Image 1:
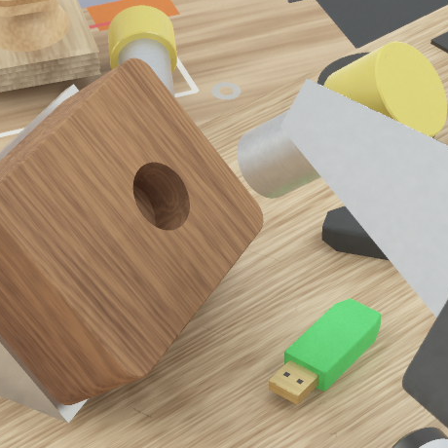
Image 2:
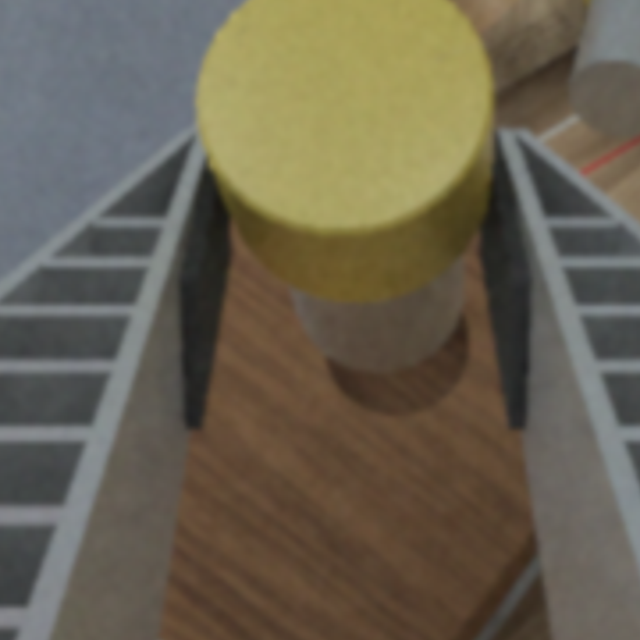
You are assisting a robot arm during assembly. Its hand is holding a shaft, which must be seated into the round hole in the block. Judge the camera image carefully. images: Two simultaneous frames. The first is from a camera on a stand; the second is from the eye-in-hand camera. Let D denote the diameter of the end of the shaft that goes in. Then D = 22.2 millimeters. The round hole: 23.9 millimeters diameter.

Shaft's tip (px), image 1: (264, 164)
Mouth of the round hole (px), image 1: (161, 196)
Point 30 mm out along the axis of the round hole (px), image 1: (220, 165)
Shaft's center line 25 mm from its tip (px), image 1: (321, 135)
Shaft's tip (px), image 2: (379, 288)
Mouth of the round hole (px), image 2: (396, 342)
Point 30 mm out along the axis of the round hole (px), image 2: (387, 285)
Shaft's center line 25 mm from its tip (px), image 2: (367, 223)
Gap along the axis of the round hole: 50.9 mm
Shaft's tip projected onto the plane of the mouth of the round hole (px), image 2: (396, 386)
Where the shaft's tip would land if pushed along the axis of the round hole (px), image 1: (161, 216)

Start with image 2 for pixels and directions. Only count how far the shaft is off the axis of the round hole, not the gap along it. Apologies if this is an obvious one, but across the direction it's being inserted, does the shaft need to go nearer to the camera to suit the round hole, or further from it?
further

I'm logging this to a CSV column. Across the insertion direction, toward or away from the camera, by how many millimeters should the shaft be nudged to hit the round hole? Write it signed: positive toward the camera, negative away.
-7.1

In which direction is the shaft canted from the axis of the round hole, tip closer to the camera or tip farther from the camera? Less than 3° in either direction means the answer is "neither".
neither

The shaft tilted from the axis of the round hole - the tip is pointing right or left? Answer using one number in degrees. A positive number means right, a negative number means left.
0

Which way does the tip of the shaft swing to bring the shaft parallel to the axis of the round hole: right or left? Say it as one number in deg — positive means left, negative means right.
0

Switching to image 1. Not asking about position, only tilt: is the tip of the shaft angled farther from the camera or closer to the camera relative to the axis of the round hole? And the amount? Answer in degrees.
0°

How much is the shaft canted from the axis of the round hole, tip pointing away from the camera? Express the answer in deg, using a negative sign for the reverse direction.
0

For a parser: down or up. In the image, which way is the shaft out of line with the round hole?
down

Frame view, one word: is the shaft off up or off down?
down
